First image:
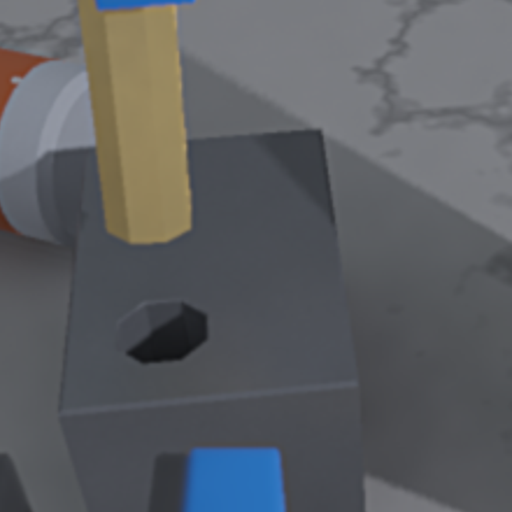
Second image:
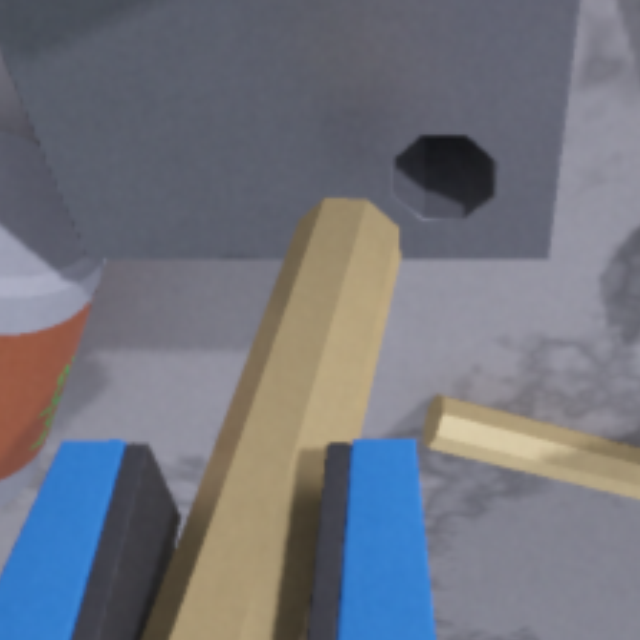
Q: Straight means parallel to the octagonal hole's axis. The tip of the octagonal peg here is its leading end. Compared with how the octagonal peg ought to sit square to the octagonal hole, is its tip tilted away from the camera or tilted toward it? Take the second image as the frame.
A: Away from the camera

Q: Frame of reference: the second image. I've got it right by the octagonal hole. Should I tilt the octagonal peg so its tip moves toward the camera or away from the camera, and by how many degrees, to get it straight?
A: Tip toward the camera, 4°

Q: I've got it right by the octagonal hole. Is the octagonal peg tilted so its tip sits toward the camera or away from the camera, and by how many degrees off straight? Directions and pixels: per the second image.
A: Tip away from the camera, 4°

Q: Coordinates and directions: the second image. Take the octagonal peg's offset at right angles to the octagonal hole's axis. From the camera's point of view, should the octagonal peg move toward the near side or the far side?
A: Toward the near side.

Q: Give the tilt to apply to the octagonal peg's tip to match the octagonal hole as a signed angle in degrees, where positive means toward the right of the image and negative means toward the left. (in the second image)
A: -7°

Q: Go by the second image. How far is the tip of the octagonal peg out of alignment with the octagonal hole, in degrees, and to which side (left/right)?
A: 7 degrees, right

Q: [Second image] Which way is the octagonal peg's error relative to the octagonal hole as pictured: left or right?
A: Left

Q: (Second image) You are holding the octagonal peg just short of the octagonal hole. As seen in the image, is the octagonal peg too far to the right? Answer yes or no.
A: No

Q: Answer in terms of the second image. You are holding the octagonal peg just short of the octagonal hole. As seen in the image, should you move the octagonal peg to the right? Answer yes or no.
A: Yes
